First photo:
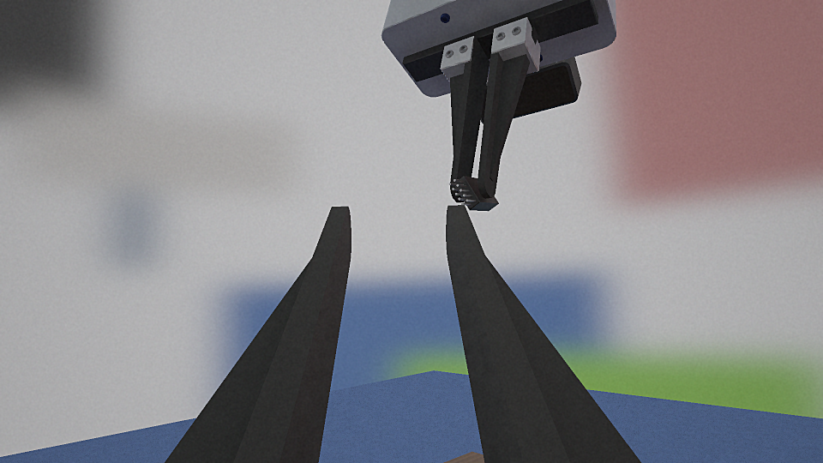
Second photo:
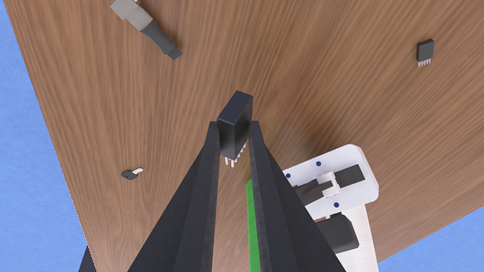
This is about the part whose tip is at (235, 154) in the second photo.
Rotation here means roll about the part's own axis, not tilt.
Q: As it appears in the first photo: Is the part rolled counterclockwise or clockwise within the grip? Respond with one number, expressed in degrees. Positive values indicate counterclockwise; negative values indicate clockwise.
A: 27

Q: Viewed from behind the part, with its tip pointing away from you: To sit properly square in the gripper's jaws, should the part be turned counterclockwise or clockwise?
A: counterclockwise
